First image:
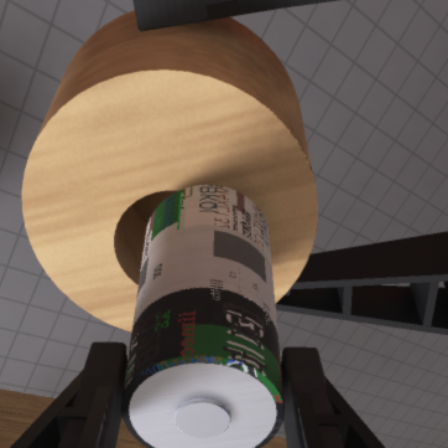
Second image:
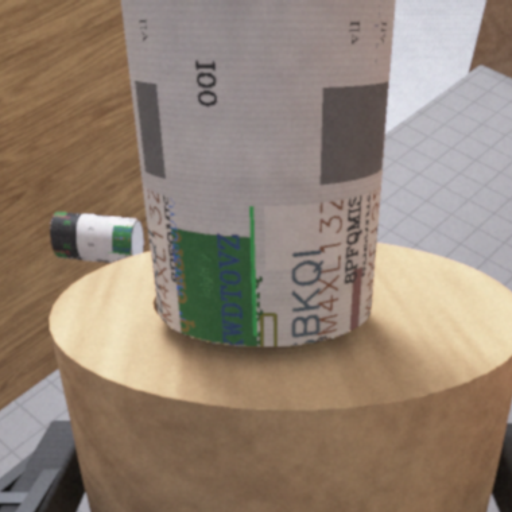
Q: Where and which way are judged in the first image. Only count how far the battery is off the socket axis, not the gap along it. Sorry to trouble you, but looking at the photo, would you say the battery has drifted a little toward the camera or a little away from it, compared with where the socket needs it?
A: toward
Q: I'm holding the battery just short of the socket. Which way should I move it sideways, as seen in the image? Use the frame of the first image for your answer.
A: Left.
